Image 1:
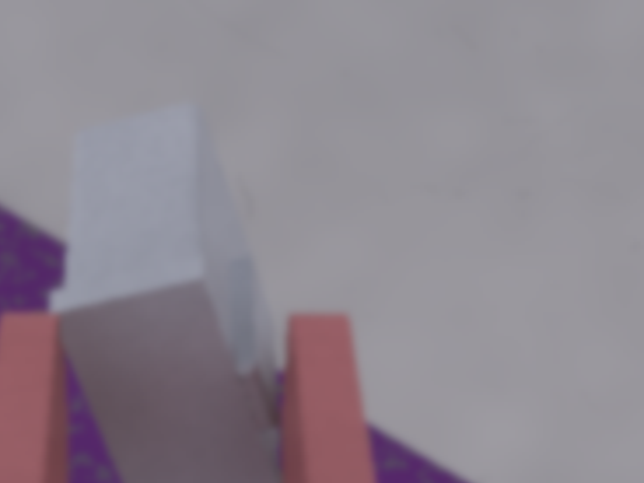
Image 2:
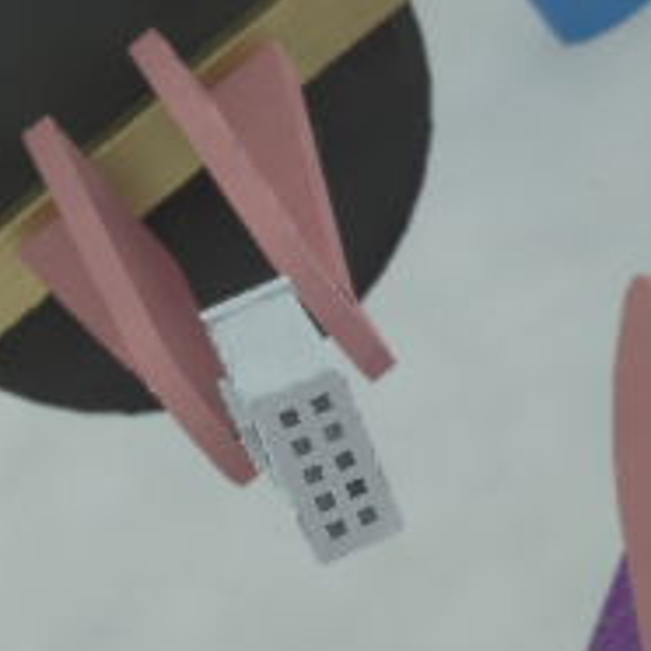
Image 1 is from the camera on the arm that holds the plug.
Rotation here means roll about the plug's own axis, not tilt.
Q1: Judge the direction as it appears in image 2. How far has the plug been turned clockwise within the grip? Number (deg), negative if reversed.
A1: 17
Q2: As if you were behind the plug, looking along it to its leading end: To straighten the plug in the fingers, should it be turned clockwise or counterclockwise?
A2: clockwise
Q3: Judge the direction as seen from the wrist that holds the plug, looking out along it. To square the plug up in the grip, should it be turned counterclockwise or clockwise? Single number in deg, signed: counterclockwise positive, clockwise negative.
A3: -17
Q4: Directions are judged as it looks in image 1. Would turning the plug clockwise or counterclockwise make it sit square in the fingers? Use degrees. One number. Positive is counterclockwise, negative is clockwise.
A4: -17
